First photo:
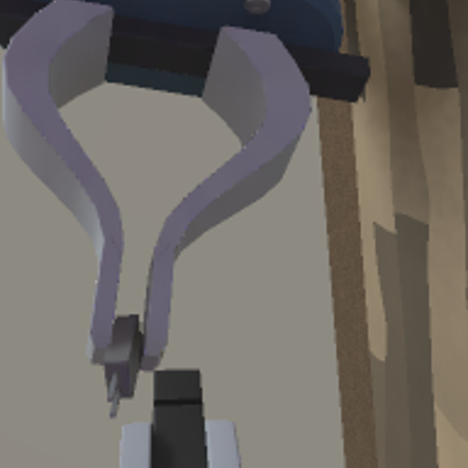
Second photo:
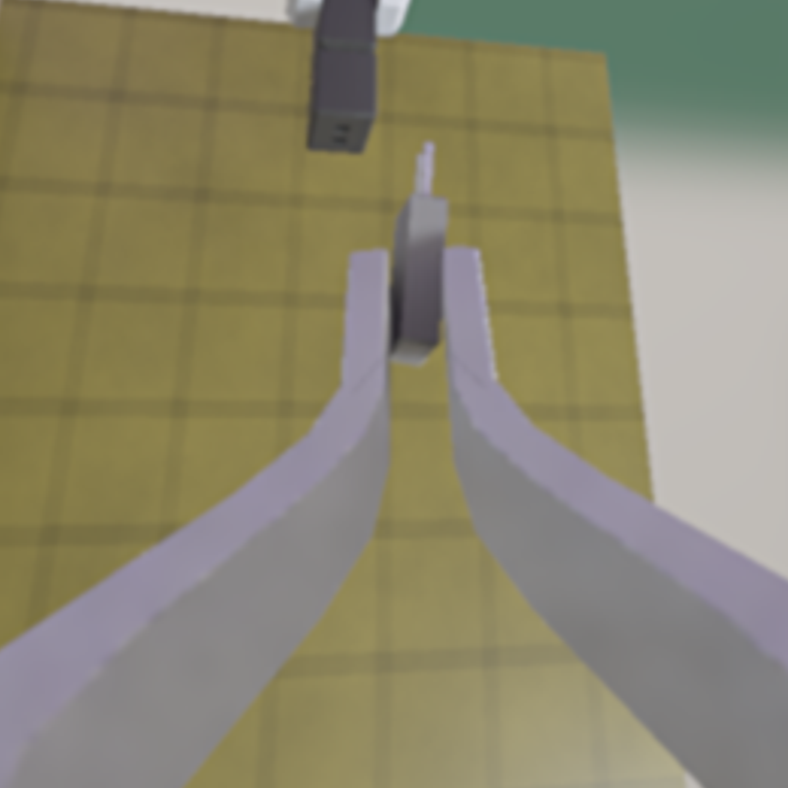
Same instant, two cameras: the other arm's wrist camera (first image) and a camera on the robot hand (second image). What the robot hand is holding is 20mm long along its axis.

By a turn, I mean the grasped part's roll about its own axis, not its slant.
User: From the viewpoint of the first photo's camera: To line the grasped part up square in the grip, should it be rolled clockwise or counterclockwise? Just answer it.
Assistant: Clockwise
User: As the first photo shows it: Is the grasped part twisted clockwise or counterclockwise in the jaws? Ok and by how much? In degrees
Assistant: Counterclockwise, 16 degrees
